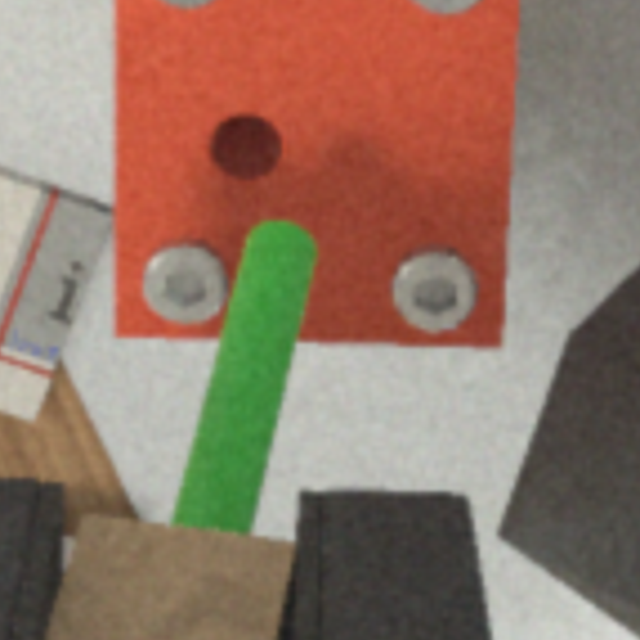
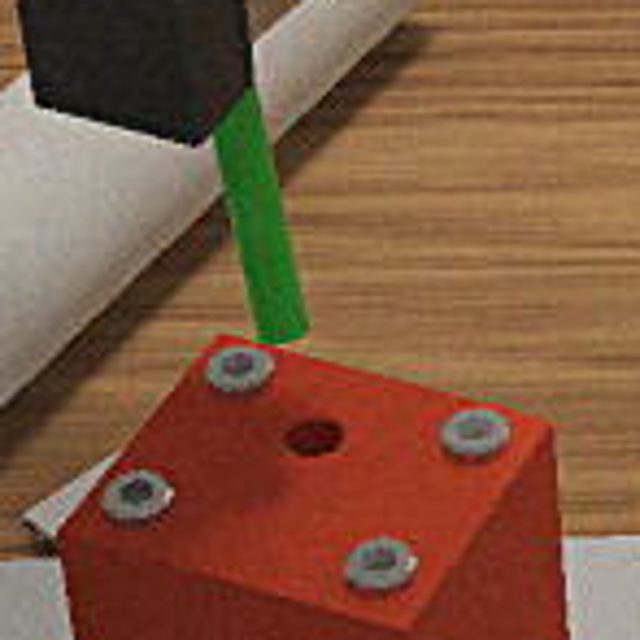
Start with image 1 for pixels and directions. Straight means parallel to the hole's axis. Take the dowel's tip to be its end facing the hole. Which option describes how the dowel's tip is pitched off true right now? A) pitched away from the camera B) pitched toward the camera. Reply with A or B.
B

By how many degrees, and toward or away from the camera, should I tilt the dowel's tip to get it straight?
12 degrees, away from the camera.

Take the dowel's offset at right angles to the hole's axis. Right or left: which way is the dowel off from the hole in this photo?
It's off to the right.

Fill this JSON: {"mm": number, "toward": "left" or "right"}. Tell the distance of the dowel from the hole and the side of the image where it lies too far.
{"mm": 3.0, "toward": "right"}

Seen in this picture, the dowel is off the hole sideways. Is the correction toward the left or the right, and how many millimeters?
Toward the left, 3.0 mm

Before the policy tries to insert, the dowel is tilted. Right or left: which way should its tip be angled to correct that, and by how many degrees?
Left, 8 degrees
